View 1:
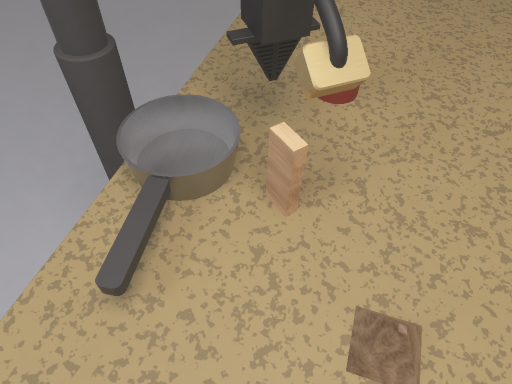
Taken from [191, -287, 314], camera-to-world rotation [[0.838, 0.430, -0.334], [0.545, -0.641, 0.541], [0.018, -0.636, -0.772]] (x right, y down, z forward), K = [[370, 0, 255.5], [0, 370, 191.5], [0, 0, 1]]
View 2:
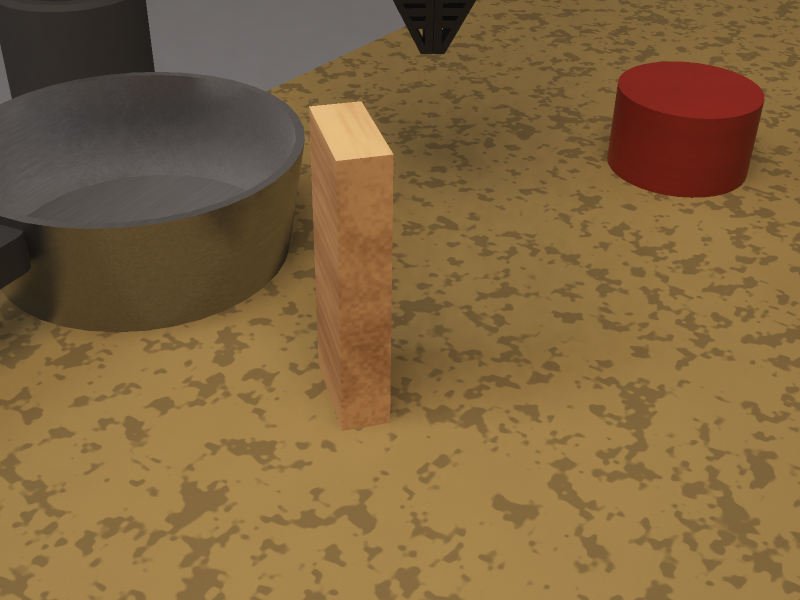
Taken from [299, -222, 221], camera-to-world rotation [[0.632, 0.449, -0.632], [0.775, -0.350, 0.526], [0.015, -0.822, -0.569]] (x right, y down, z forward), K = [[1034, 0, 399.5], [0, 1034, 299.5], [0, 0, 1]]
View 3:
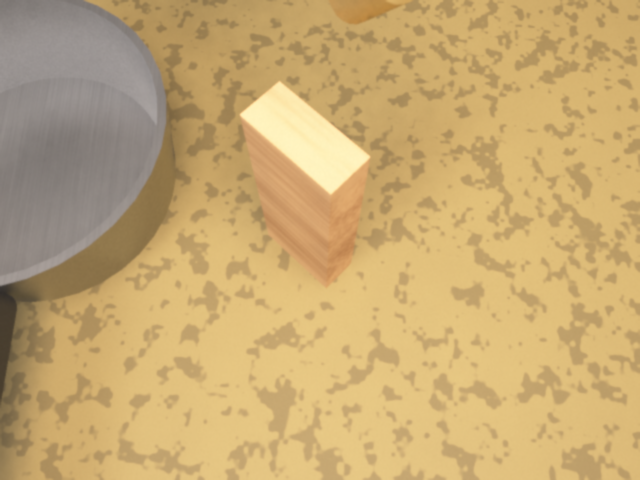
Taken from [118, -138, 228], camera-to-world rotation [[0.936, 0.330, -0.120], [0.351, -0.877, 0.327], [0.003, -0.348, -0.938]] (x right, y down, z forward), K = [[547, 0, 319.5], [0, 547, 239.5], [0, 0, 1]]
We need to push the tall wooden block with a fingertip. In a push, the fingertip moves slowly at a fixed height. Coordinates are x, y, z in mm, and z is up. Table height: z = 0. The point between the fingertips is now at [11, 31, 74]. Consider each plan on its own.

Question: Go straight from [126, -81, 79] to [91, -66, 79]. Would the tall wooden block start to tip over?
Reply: Yes.

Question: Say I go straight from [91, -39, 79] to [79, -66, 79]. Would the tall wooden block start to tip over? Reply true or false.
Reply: true

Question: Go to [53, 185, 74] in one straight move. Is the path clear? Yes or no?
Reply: Yes

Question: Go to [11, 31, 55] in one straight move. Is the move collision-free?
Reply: Yes

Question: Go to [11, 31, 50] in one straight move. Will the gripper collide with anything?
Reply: No.
